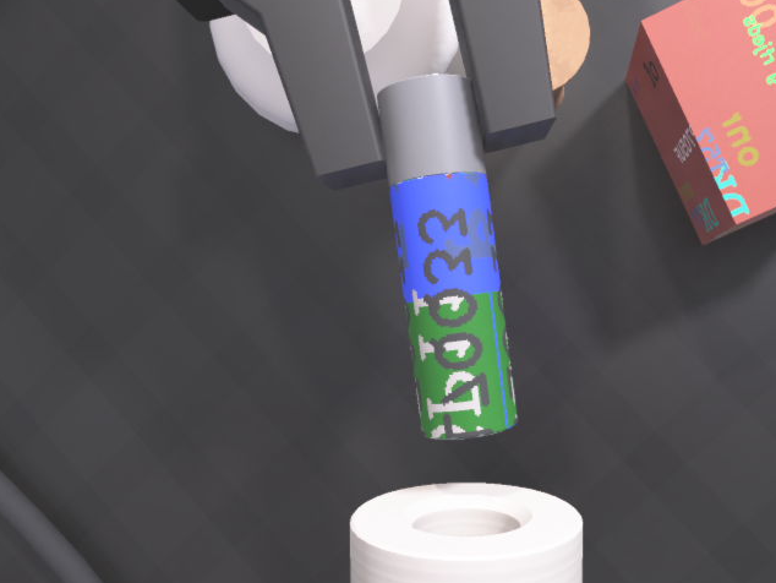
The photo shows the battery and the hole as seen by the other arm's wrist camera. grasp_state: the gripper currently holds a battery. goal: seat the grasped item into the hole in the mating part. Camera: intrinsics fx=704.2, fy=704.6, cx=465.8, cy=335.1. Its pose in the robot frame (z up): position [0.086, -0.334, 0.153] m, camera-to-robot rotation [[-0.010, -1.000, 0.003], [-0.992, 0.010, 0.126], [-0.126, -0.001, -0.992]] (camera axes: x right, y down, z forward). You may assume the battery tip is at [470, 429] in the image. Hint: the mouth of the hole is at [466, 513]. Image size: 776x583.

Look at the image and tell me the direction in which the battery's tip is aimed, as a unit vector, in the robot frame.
[-0.99, -0.11, -0.08]

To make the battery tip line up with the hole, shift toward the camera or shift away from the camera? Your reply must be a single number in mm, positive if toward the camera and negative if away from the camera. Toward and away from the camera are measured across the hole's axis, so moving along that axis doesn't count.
5.8

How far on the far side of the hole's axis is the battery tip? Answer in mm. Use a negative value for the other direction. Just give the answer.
5.8

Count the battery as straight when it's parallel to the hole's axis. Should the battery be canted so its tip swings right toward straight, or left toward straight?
Left

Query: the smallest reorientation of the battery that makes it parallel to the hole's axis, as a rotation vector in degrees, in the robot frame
[1, 0, -7]

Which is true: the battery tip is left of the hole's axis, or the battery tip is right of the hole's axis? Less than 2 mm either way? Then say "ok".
ok

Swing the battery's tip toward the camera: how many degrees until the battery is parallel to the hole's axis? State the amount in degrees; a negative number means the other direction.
0

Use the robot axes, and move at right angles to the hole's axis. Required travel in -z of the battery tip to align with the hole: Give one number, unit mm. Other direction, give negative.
-5.8
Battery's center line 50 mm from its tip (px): [425, 89]
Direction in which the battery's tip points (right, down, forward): [0.13, 0.99, 0.06]
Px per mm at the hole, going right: 7.1
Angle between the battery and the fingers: 6°
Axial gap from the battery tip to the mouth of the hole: 10.9 mm
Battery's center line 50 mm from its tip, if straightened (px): [470, 85]
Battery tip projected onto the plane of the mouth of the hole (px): [470, 501]
